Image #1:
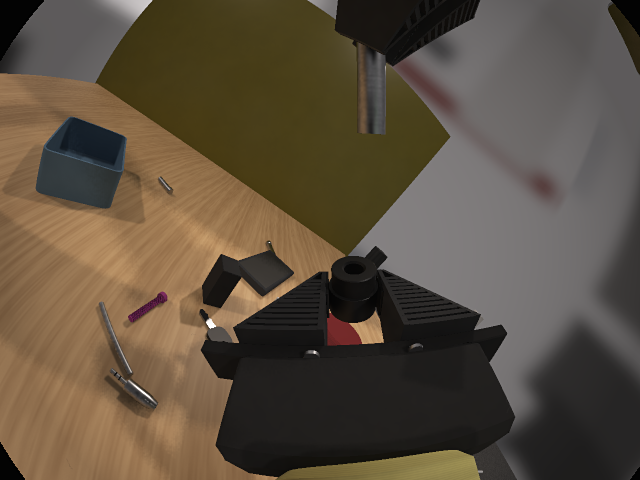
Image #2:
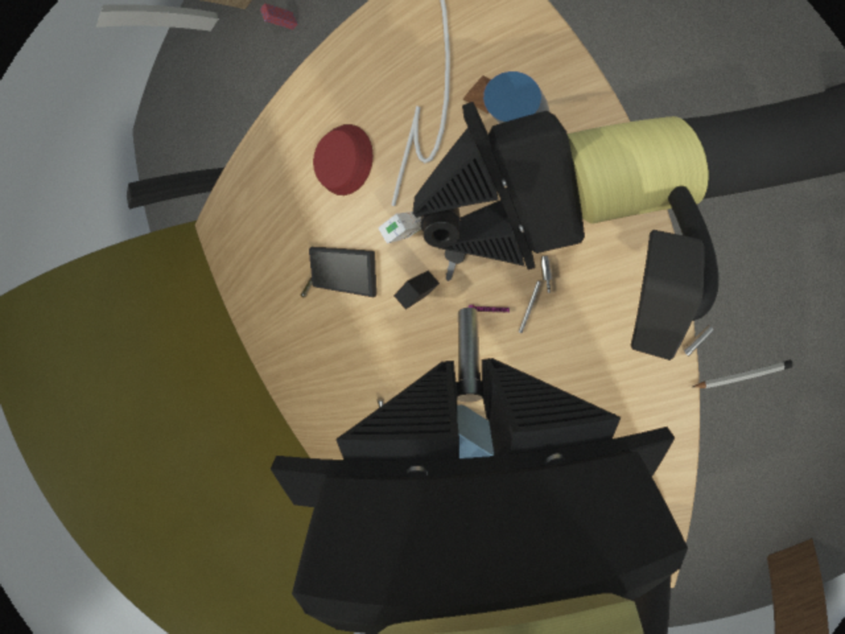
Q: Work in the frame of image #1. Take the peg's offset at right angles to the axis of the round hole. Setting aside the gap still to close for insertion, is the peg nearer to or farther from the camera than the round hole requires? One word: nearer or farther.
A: nearer
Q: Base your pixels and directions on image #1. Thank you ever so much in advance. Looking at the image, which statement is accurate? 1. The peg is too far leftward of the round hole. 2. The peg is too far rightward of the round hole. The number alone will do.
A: 2
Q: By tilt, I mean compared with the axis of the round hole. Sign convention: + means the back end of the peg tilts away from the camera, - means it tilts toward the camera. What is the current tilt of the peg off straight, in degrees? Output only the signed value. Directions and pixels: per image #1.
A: +3
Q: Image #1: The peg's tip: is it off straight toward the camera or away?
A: Toward, by 3°.
